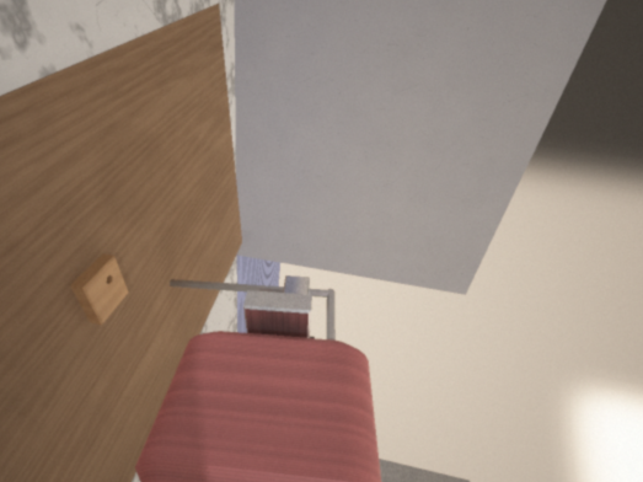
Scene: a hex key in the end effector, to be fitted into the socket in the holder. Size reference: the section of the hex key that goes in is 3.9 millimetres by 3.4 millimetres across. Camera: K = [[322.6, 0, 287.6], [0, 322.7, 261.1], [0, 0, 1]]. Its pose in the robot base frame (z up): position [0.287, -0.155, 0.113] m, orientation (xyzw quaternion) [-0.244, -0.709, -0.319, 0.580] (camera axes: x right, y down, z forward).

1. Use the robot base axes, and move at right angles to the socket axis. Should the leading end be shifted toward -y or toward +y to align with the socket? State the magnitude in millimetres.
3 mm -y

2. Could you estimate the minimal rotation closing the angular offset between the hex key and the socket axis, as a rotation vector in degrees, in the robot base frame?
[-3, 6, 0]

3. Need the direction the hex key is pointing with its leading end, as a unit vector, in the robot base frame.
[0.11, 0.05, -0.99]

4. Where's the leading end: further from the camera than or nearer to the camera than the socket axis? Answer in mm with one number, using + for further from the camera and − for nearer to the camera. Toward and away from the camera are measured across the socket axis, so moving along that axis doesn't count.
6

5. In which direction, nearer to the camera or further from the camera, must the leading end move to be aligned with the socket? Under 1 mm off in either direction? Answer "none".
Nearer

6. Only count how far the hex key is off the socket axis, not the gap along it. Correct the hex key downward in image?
Yes

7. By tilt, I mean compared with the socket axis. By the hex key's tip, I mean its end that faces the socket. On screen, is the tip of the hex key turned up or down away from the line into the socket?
down

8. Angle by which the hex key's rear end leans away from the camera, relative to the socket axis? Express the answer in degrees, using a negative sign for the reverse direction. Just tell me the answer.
1

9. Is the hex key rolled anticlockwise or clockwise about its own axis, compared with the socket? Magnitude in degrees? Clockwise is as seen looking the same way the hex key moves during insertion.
Hard to tell from this view: somewhere between 30° clockwise and 27° anticlockwise. I'd look again from closer, or from another side.
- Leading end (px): (170, 282)
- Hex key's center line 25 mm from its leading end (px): (218, 286)
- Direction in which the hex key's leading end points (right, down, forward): [-0.99, -0.06, 0.08]
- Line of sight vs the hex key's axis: 66°
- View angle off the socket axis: 55°
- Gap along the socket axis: 29 mm
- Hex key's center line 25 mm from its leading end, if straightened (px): (217, 291)
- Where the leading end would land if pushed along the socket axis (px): (119, 273)
